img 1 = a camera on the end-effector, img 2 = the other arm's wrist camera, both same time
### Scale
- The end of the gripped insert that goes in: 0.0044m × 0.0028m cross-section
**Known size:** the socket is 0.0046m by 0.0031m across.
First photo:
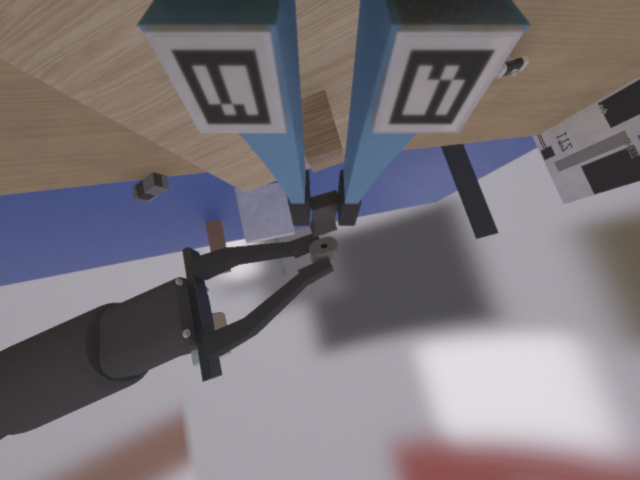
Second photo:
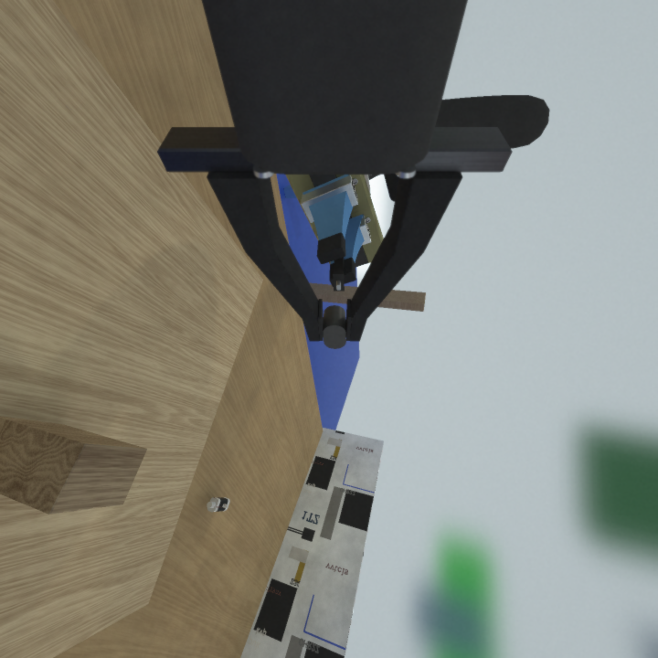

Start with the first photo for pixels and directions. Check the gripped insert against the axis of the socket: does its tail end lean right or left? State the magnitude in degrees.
0°
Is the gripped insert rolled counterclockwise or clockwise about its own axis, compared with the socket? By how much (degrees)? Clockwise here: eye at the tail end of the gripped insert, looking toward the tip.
Hard to tell from this view: somewhere between 19° clockwise and 16° counterclockwise. A closer look or another angle would help.
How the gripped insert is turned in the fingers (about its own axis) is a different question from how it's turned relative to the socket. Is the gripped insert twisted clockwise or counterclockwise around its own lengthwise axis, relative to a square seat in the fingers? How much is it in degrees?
Can't tell exactly from this view: probably between 7° counterclockwise and 42° counterclockwise. I'd look again from closer, or from another side.
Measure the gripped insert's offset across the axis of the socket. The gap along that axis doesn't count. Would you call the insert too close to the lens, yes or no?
Yes
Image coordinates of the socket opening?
[324, 246]
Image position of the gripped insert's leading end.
[323, 232]
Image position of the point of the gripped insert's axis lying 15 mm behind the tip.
[323, 218]
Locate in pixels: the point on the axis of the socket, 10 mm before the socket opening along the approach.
[324, 239]
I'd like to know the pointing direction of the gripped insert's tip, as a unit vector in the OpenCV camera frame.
[0.00, 0.43, 0.90]
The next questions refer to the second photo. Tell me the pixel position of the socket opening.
[335, 316]
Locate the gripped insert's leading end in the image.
[338, 287]
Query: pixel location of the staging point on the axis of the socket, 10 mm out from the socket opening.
[335, 304]
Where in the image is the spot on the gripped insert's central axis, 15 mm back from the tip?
[338, 272]
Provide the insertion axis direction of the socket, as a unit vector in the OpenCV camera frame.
[-0.01, 0.75, -0.66]
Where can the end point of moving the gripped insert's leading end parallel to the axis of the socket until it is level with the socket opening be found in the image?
[338, 314]
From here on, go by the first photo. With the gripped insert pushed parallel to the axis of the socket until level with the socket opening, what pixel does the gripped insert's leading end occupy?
[322, 249]
